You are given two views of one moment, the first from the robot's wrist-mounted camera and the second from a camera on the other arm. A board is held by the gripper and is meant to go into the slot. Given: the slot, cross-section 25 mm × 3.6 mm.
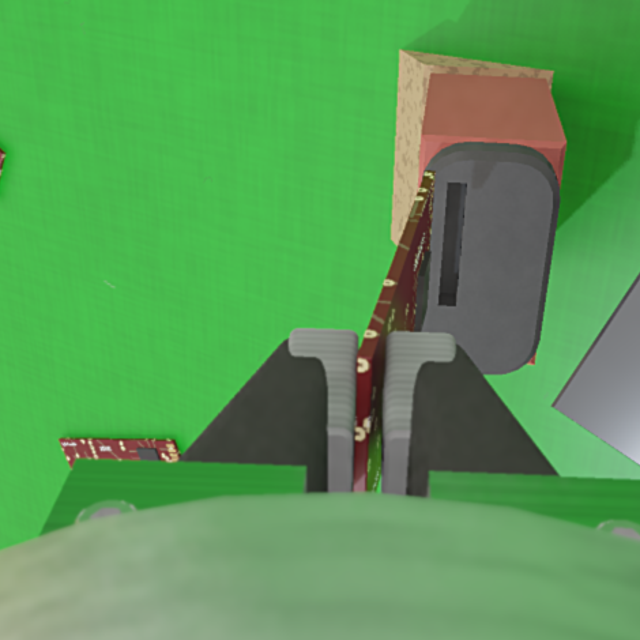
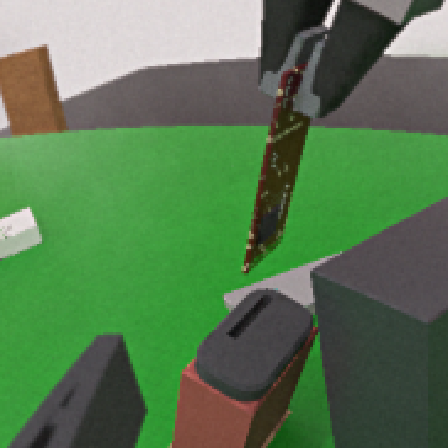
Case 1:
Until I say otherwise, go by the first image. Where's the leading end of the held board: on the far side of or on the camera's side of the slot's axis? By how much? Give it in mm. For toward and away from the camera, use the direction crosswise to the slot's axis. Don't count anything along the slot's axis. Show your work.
The first image: leading end at [426, 237], slot at [451, 246]
The second image: leading end at [262, 257], slot at [251, 315]
Let g be the gap along the axis, d the offset away from the first image's camera, and s the offset to the right in the first image
s ≈ -4.7 mm
In the first image it looks -1.5 mm out along the axis: 0.38 g + 0.93 d + 0.03 s = -1.5
In the second image it looks 19.3 mm out along the axis: 0.71 g - 0.66 d - 0.24 s = 19.3
Solving: g = 17.6 mm, d = -8.6 mm
So: 8.6 mm to the camera's side
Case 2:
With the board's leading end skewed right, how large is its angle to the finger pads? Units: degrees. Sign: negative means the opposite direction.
8
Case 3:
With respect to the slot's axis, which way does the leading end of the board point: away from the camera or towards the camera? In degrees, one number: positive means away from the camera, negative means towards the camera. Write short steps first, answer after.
If it were straight, the board would be seen about 22° from end-on
It's seen about 21° from end-on
Its tail end leans 22 - 21 = 1° towards the camera, so its leading end points away from the camera
So: 1
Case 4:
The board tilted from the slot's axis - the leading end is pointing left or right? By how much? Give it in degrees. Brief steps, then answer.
Leading end at [426, 237]
50 mm back along its center line: [382, 379]
If it were straight, that would be at [411, 389]
The difference has a component of 28.8 px left
At about 8.14 px/mm, that's 28.8 / 8.14 = 3.5 mm
Its tail end leans asin(3.5 / 50) = 4° that way, so its leading end points right
So: 4° right
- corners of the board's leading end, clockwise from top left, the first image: [425, 169], [435, 170], [426, 299], [417, 299]
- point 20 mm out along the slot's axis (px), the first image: [450, 291]
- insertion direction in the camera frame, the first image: [0.10, -0.52, 0.85]
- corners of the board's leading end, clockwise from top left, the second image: [242, 273], [277, 240], [281, 242], [246, 275]
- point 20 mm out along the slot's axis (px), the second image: [263, 271]
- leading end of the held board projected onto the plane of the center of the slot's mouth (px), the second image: [252, 295]
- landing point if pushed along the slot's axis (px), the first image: [429, 201]
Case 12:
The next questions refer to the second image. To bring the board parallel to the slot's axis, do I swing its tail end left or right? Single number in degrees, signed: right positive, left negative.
3
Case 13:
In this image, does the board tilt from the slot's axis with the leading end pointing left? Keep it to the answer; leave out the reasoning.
no
